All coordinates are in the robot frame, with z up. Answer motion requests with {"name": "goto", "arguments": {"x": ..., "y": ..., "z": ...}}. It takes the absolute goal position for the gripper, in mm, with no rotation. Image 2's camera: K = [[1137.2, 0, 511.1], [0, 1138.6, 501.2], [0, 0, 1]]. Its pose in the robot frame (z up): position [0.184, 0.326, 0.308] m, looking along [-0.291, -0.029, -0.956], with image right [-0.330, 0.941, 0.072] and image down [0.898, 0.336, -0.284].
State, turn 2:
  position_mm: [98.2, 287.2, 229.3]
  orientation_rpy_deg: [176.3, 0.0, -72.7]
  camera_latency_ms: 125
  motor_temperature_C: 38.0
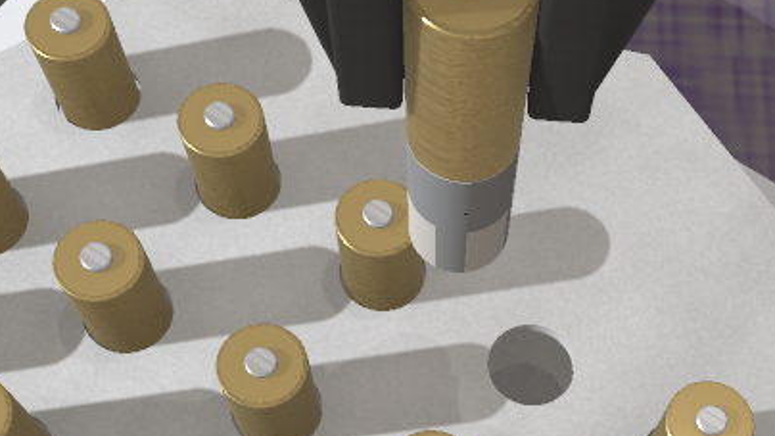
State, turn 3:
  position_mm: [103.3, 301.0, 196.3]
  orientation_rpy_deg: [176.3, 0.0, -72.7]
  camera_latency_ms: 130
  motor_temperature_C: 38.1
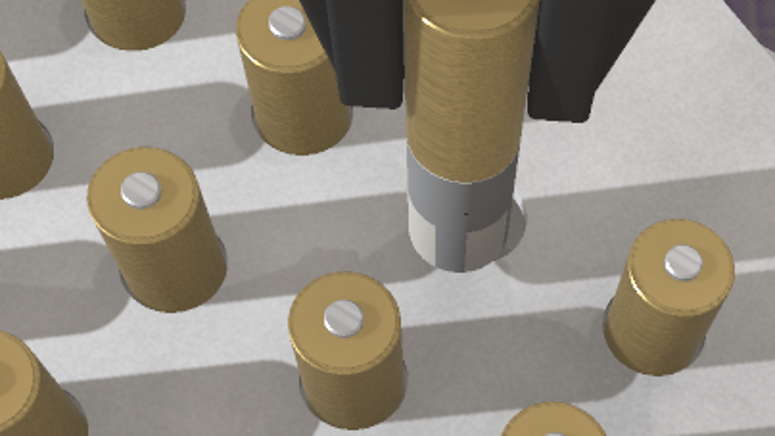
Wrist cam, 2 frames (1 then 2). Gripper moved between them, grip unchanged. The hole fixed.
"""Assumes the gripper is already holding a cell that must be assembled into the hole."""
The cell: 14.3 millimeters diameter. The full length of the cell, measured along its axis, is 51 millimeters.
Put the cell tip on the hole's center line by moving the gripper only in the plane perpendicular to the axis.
{"name": "goto", "arguments": {"x": 97.2, "y": 301.6, "z": 196.3}}

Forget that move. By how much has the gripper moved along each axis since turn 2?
[5.1, 13.8, -33.0]
